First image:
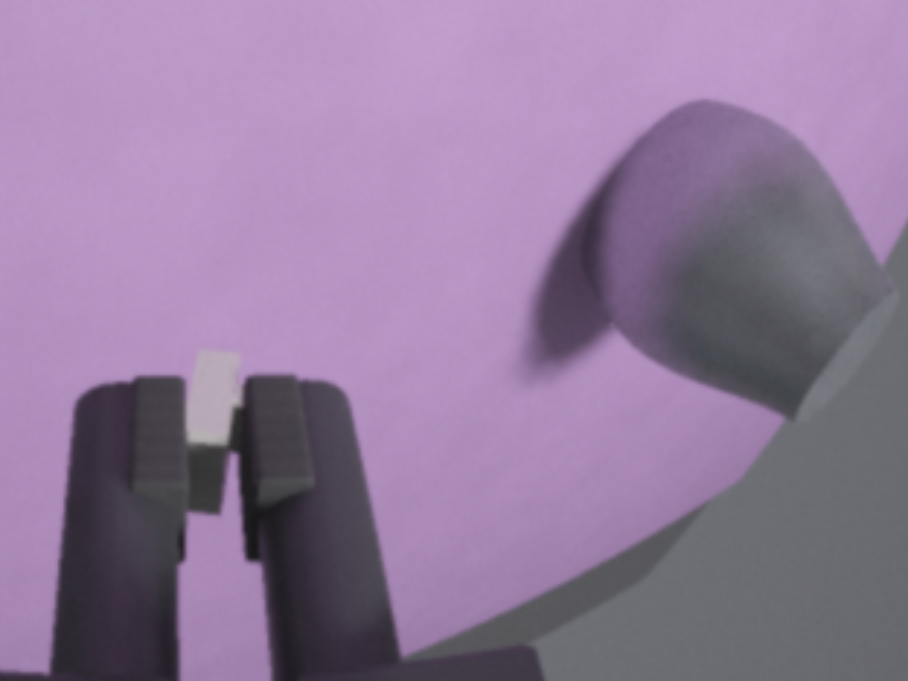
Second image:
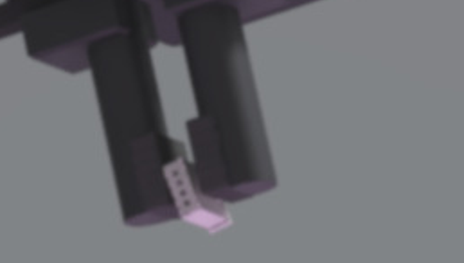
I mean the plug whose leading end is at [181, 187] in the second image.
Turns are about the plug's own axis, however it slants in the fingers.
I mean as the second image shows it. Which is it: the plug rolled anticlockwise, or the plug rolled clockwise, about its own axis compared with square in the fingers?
Anticlockwise
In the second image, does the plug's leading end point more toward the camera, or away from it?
Toward
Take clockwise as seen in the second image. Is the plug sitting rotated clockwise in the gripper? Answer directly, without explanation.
No
